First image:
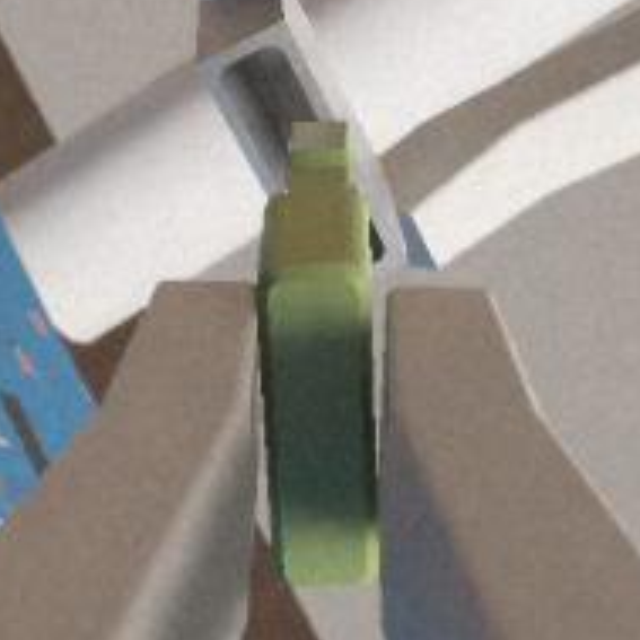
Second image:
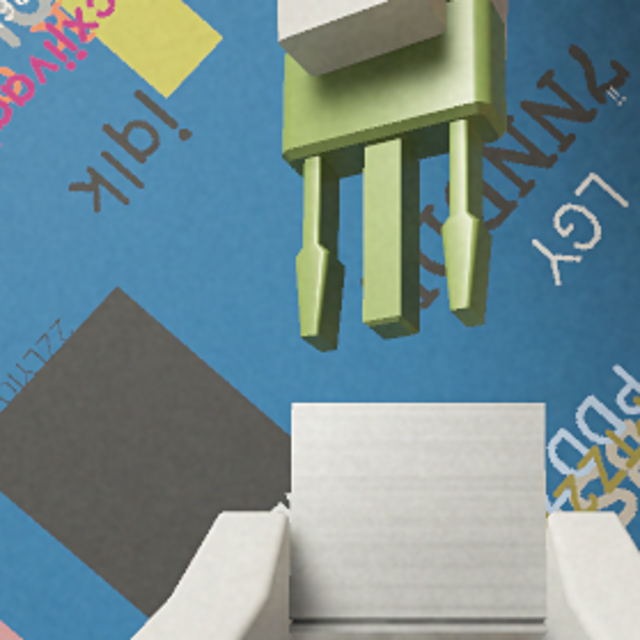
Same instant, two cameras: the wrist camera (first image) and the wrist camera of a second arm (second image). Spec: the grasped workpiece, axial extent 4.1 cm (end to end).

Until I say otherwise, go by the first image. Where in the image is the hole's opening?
(305, 166)
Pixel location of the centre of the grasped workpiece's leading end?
(324, 229)
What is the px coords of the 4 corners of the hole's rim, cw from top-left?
(215, 71), (277, 39), (390, 255), (330, 284)
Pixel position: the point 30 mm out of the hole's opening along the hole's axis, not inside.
(319, 279)
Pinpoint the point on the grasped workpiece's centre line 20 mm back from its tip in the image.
(322, 318)
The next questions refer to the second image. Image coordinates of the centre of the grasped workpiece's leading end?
(391, 330)
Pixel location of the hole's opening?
(418, 414)
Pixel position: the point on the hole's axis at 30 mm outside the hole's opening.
(418, 183)
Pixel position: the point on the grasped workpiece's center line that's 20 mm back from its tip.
(391, 183)
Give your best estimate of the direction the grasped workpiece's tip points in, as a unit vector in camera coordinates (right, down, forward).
[0.00, 0.98, -0.19]
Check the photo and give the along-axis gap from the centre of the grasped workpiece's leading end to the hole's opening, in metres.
0.0106
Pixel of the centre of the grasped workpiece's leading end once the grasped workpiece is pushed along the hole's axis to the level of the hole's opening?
(391, 414)
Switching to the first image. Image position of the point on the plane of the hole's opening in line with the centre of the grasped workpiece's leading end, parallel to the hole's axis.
(318, 192)
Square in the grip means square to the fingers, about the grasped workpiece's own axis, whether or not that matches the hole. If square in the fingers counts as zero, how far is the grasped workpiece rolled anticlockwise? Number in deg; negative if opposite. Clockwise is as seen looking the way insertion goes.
4
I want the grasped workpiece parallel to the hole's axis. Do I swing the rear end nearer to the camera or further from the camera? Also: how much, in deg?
1° nearer
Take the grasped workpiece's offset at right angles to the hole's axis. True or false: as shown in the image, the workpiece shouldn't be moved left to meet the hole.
False
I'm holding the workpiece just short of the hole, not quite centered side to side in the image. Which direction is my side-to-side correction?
Leftward.
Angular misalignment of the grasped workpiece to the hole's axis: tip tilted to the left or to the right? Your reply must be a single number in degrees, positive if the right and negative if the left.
4
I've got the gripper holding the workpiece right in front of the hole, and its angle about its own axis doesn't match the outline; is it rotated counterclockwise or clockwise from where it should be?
It's rotated 24° clockwise from where it should be.
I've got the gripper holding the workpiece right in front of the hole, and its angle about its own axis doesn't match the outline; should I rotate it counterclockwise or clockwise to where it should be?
Rotate it 24° counterclockwise.
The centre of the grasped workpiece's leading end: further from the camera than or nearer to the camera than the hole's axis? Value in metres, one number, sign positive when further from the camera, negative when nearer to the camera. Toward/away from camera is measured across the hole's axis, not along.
0.0031
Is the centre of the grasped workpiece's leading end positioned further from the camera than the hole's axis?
Yes
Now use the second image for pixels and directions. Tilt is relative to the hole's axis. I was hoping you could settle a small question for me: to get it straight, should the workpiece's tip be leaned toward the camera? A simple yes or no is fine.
No
